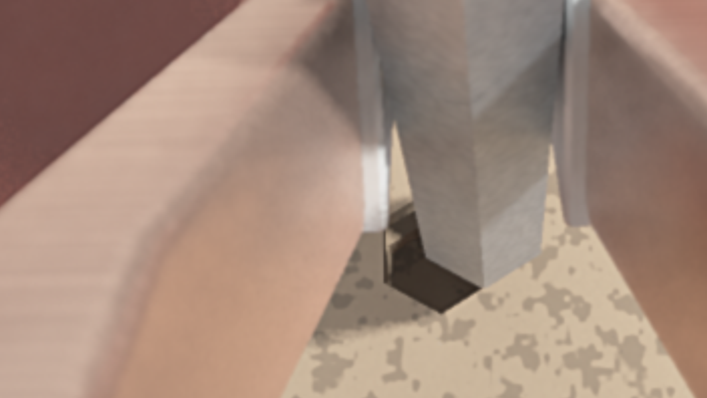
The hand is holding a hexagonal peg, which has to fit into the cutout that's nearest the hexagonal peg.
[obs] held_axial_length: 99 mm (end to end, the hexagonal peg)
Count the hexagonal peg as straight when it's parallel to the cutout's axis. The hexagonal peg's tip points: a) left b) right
b

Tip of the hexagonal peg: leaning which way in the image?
Right

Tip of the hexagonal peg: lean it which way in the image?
Left

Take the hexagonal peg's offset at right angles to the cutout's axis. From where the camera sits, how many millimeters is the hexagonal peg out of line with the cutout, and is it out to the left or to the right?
5.7 mm, to the right

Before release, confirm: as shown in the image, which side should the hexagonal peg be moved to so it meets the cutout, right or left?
Left

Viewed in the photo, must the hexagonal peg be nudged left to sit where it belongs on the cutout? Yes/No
Yes
